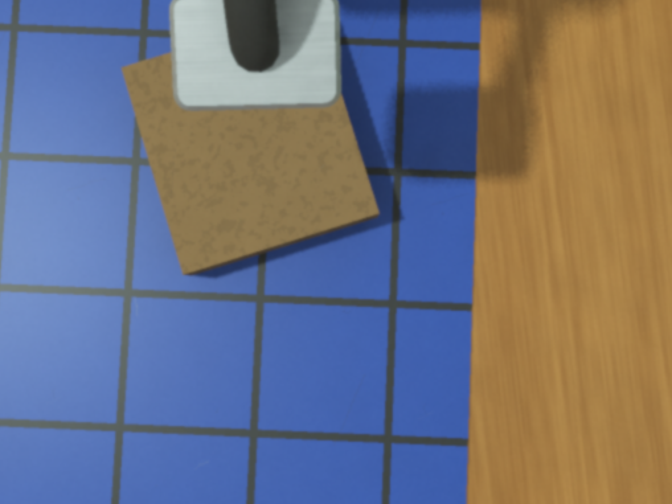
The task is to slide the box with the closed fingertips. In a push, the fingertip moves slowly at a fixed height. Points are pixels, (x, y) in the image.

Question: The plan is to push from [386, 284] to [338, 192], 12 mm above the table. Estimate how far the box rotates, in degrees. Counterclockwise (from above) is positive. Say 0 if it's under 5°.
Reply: 7
